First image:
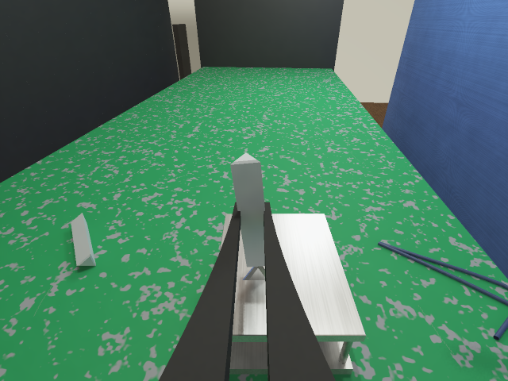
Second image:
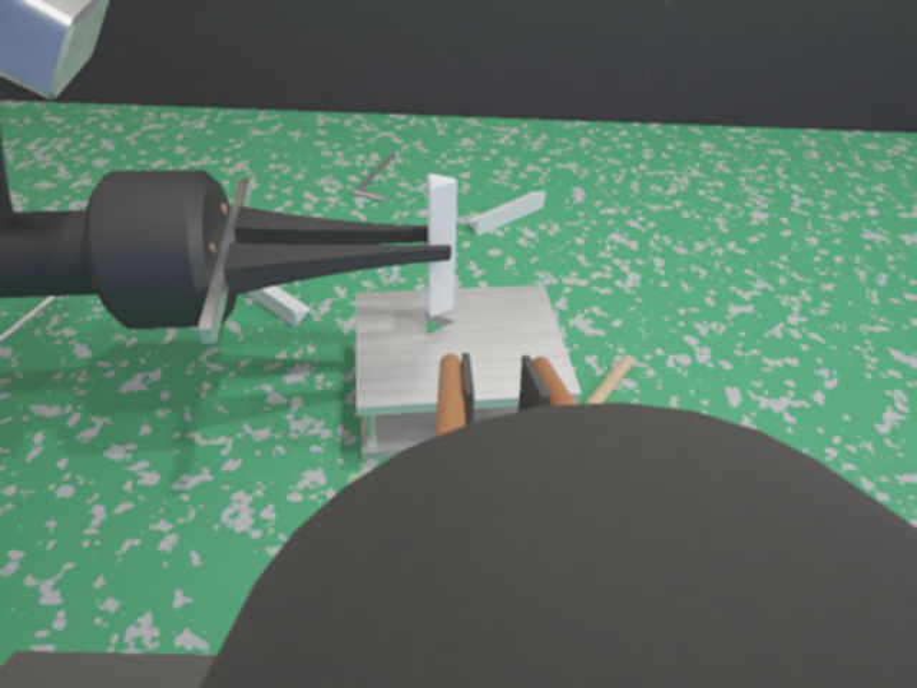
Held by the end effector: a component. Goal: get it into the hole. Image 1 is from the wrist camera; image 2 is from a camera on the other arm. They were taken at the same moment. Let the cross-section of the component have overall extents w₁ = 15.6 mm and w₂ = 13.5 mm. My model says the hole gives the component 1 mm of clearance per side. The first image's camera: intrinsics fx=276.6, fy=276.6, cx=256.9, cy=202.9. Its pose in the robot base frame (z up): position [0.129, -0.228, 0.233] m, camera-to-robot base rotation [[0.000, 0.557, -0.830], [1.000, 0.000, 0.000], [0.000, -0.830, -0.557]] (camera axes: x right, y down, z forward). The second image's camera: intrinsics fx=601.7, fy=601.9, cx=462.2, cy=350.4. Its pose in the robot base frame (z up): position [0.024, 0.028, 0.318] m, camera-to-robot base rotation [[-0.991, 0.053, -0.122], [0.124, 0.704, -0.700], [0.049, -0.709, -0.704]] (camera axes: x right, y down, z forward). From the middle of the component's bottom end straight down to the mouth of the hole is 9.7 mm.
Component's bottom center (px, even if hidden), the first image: [258, 262]
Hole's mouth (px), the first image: [258, 273]
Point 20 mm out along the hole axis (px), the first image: [258, 252]
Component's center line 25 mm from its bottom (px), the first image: [255, 234]
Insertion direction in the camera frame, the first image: [0.00, 0.83, 0.56]
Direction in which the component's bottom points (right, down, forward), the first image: [0.09, 0.83, 0.56]
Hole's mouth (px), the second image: [435, 321]
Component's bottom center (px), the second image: [437, 309]
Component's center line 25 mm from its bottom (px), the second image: [437, 271]
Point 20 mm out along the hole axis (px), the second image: [436, 294]
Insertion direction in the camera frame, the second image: [-0.05, 0.71, 0.70]
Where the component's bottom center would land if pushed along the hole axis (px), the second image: [437, 322]
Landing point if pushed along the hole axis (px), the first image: [258, 272]

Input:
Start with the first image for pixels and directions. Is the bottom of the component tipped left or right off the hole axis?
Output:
Right

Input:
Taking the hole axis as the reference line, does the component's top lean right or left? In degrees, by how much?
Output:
5° left
